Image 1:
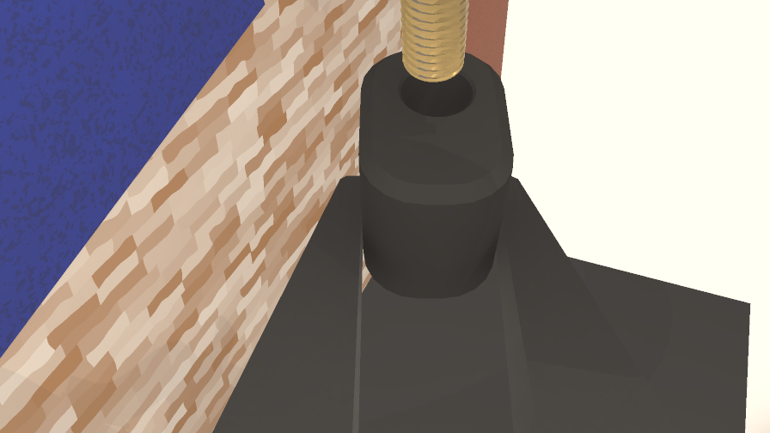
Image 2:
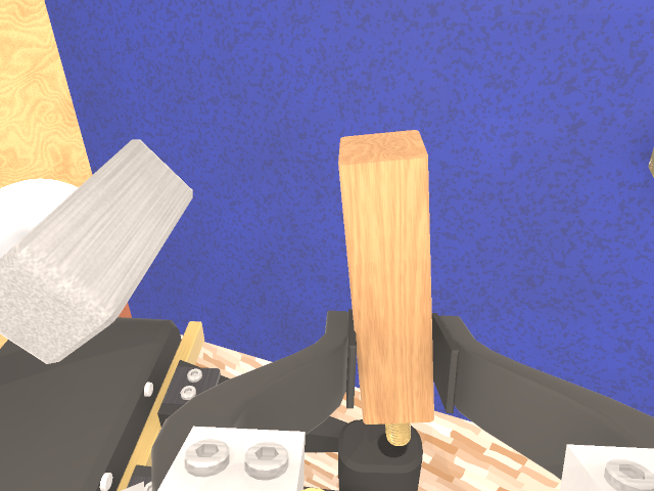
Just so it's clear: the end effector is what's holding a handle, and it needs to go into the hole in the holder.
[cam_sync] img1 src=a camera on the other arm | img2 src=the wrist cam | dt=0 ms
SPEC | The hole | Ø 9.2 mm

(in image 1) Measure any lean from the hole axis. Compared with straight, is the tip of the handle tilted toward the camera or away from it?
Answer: The tip is tilted 5.7° away from the camera.
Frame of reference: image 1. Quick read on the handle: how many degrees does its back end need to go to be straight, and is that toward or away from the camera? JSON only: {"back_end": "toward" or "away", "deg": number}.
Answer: {"back_end": "away", "deg": 5.7}
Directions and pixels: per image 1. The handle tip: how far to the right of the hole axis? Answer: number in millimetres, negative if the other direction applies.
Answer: -0.7
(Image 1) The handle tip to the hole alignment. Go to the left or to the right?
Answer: right
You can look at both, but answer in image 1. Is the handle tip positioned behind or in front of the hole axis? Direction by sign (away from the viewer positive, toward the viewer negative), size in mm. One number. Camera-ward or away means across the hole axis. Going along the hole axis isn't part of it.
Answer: 1.7
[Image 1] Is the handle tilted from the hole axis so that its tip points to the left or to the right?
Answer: right
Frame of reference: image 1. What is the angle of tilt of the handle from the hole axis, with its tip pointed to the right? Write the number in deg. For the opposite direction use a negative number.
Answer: 1.7
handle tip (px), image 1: (433, 60)
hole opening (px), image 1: (436, 89)
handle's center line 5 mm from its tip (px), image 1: (434, 30)
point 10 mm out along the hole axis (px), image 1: (441, 25)
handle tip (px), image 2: (398, 435)
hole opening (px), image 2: (392, 443)
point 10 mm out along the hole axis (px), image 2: (394, 424)
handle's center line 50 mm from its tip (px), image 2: (391, 314)
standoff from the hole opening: 3.3 mm
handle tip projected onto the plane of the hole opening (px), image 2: (397, 442)
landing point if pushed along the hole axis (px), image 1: (432, 80)
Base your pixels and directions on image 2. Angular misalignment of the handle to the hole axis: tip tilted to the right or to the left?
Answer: right
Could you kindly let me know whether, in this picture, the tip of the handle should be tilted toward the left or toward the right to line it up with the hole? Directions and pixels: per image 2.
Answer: The tip should be tilted toward the left.
